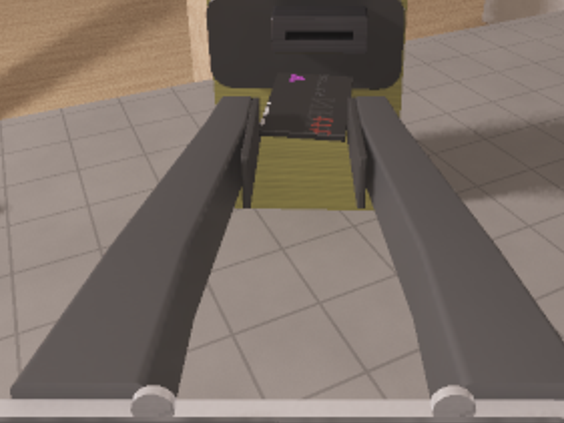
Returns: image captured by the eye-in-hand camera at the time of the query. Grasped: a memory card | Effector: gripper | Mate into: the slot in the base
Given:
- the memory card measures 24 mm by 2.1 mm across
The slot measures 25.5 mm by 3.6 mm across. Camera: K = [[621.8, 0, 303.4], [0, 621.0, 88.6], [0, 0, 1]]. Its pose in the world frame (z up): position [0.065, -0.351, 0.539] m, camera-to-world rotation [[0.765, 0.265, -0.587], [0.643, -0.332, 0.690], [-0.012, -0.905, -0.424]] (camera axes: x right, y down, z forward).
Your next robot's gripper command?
Swing the memory card's rear end 4° to the right and 7° toward the viewer, pivoting on its leading end. Then push it straight in.

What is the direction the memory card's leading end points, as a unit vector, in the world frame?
[-0.53, 0.84, 0.11]

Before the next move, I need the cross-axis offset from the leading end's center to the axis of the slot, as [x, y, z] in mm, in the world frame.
[0.0, 0.0, -0.4]

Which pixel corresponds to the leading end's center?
[315, 77]

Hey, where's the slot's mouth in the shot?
[319, 35]

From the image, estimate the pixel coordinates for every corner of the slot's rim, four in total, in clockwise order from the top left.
[285, 30], [353, 31], [353, 40], [285, 39]

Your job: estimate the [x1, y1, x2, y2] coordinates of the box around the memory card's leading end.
[278, 72, 353, 82]

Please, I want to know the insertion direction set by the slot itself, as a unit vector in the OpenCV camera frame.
[0.05, -0.42, 0.90]

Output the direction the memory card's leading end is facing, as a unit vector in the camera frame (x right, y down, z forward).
[0.14, -0.52, 0.84]

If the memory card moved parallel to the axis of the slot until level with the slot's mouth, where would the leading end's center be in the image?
[319, 34]
